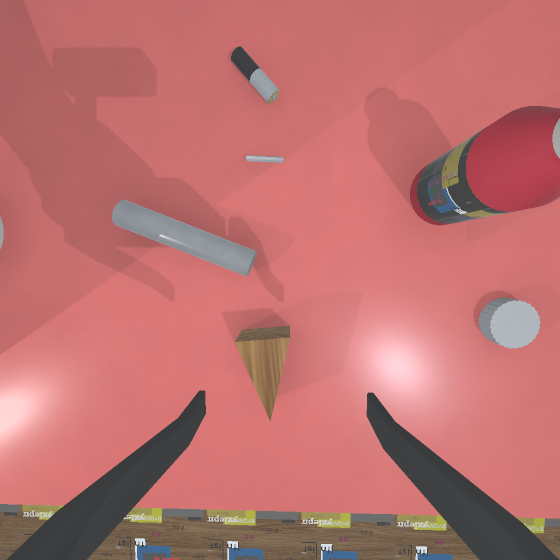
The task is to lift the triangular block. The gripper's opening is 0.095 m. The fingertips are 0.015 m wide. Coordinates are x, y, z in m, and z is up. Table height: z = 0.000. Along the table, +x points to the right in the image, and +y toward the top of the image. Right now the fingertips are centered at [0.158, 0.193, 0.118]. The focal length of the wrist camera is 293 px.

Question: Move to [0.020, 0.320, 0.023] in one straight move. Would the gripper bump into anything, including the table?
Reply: No.

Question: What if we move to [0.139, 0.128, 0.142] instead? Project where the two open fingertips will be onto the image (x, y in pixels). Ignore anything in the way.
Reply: [159, 542] and [338, 546]

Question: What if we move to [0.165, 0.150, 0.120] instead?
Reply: [216, 473] and [377, 476]

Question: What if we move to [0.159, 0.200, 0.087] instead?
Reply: [218, 370] and [356, 372]

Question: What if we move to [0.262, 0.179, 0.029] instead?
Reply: [348, 369] and [456, 370]

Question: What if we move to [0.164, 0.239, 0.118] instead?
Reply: [214, 326] and [379, 328]

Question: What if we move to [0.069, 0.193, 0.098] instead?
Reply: [80, 386] and [222, 388]
